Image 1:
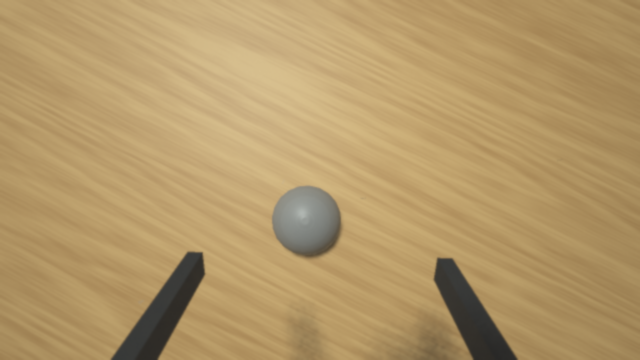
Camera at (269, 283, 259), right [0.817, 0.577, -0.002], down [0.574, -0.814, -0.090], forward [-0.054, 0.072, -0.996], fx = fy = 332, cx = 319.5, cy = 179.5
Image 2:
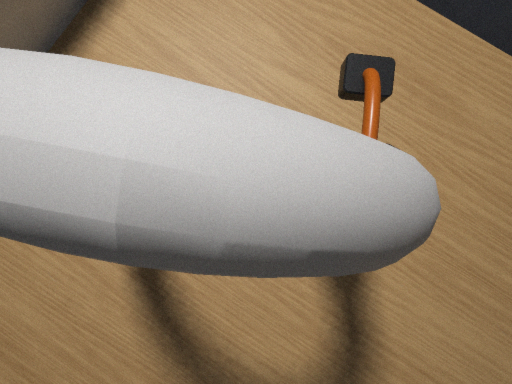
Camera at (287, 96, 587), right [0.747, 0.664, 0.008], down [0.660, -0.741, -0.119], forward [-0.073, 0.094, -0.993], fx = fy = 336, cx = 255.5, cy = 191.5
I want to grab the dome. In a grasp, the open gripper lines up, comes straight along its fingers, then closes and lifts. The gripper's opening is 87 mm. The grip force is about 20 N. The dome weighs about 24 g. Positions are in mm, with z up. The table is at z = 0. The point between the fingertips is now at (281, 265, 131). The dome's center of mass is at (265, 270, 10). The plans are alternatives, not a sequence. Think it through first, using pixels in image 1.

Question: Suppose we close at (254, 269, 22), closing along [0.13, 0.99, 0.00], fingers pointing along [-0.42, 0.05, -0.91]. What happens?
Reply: Open fingertips: (249, 259) and (333, 168)
Their height above the table: 22 mm
Way in: clear.
The fingers overlap it by 7 mm from their tips.
They meet a corner or a slope.
That's too steep for friction to hold.
Answer: It slips out of the fingers as they lift.

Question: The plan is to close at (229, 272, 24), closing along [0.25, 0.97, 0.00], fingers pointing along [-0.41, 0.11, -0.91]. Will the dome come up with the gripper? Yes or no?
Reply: Open fingertips: (218, 229) and (313, 150)
Their height above the table: 24 mm
Way in: clear.
Between the pads: nothing. They close 11 mm to the side of it.
Answer: No

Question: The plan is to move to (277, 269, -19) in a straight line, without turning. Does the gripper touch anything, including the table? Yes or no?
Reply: Path of the gripper's tip: (319, 264) to (319, 228)
Height above the table: 131 mm to -19 mm
After 129 mm, a finger hits the table at (376, 237).
Answer: Yes
